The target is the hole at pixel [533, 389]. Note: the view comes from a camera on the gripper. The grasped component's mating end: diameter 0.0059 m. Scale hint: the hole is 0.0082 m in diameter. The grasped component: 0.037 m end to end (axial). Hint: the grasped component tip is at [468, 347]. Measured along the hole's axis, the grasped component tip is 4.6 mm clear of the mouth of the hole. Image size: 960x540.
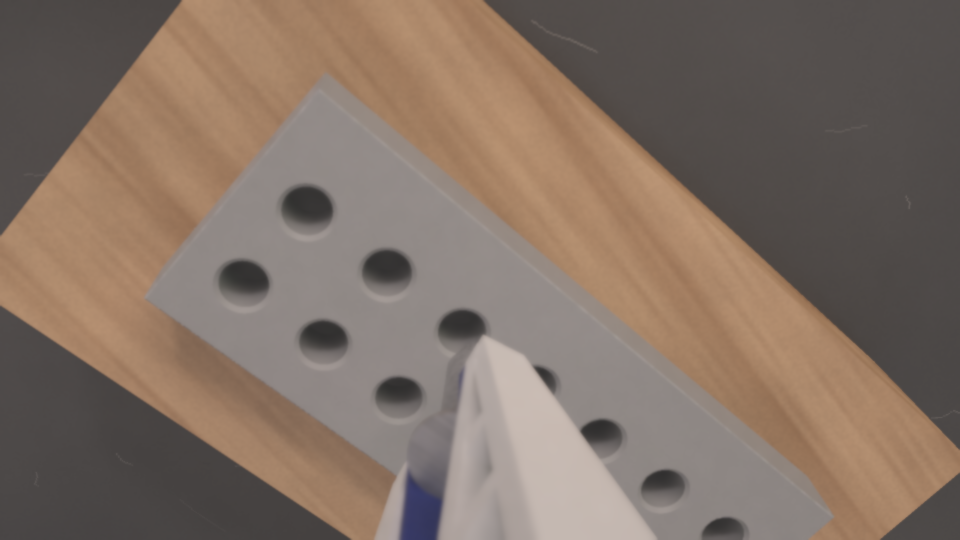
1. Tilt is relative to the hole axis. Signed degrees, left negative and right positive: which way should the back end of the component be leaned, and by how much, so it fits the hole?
+5°
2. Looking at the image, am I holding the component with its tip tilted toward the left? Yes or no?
No
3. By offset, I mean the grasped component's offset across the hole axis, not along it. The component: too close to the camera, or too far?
Too close
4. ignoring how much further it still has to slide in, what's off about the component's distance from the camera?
it's too close
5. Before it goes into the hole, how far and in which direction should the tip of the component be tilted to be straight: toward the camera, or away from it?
5° toward the camera
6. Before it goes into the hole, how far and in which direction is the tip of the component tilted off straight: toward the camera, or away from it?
5° away from the camera
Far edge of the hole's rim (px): [537, 409]
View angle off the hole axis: 30 degrees
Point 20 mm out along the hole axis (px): [549, 452]
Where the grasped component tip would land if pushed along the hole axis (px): [466, 334]
